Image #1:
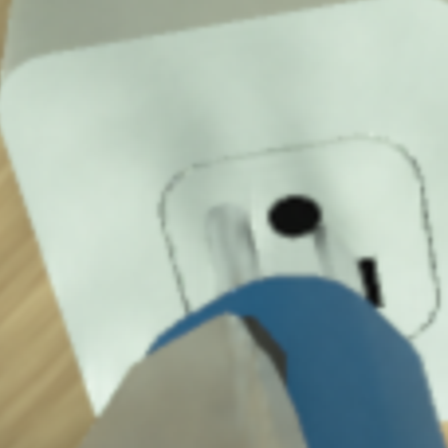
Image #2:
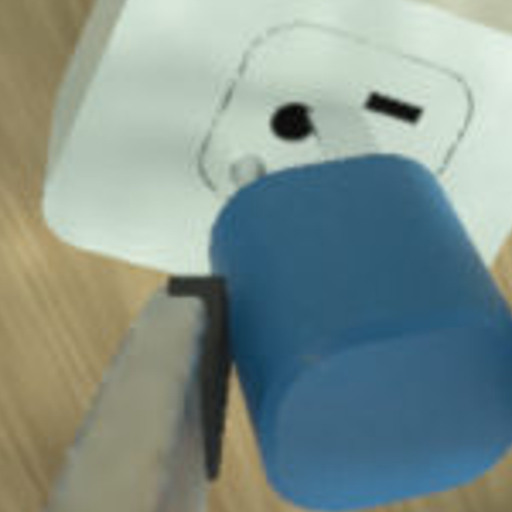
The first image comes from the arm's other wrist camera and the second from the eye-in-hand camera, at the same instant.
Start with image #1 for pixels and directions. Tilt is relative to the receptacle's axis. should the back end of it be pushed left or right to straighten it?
left
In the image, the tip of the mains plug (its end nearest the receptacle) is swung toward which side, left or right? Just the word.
left
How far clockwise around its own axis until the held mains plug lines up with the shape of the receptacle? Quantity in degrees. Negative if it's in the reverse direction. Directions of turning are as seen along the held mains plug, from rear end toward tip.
25
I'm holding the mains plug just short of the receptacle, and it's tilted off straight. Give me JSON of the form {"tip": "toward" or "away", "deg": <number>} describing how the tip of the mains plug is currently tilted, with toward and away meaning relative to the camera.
{"tip": "toward", "deg": 7}
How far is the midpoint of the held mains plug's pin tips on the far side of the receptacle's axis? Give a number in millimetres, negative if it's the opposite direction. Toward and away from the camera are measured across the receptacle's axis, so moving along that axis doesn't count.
-3.7
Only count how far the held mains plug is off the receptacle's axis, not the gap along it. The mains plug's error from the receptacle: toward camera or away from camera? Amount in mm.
Toward camera, 3.7 mm.
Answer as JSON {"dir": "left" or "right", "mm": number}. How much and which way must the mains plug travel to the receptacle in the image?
{"dir": "right", "mm": 4.8}
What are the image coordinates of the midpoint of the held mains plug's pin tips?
[257, 244]
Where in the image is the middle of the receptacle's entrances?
[303, 258]
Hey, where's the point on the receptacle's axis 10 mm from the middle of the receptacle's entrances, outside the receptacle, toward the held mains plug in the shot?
[309, 318]
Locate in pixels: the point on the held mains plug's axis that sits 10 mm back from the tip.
[271, 313]
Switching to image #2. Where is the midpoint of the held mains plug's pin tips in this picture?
[293, 160]
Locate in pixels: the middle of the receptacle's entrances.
[336, 136]
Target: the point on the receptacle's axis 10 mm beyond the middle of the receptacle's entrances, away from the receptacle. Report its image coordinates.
[344, 182]
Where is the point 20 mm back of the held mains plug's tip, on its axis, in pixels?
[333, 255]
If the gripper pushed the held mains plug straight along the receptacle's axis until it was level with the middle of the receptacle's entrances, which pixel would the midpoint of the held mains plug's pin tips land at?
[292, 153]
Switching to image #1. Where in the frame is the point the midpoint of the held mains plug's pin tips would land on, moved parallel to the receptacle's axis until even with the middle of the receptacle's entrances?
[257, 236]
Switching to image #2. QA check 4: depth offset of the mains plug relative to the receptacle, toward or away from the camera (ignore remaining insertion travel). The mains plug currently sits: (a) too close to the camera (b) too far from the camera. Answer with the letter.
b
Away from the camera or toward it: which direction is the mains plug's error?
Away from the camera.
